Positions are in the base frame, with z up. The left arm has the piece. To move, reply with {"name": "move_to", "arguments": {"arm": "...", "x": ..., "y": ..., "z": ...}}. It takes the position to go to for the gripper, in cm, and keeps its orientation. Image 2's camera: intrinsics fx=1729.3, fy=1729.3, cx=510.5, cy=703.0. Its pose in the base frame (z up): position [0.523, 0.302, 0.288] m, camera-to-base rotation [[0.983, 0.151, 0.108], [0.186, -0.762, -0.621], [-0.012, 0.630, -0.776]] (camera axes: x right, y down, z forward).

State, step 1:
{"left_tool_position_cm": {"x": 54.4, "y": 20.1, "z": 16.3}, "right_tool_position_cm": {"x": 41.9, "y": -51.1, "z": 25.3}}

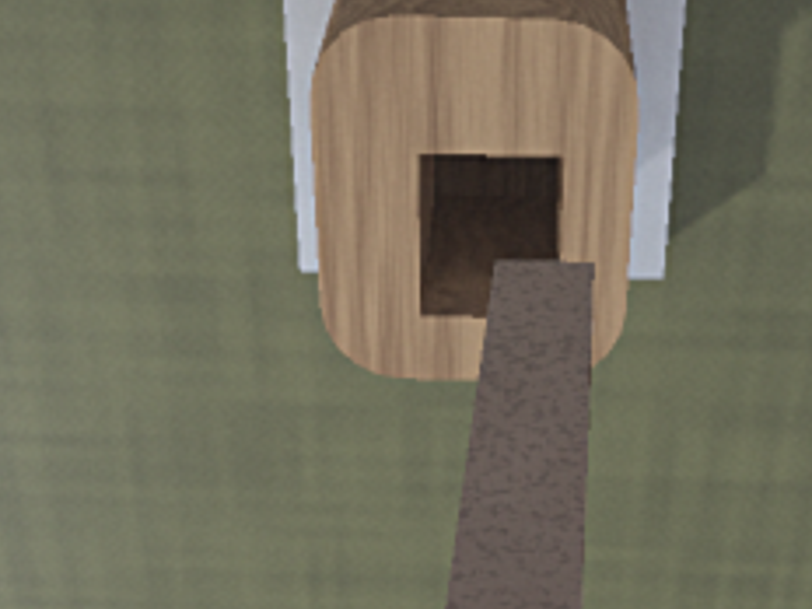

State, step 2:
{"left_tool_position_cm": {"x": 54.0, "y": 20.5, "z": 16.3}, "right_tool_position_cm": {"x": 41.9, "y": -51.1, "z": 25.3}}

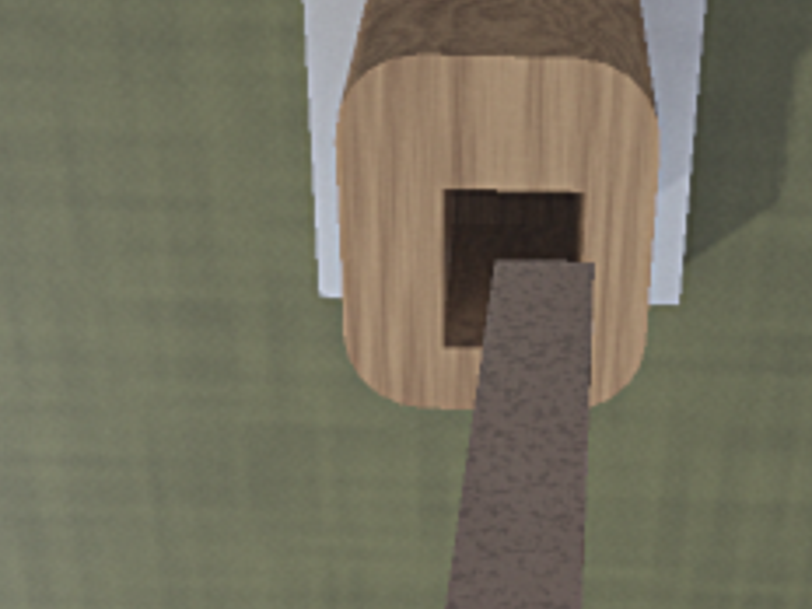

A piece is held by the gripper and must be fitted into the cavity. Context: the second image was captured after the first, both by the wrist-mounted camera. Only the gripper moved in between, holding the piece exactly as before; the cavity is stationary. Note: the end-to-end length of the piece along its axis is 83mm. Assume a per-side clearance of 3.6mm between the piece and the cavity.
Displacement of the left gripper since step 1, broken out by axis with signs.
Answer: {"x": -0.4, "y": 0.4, "z": 0.0}
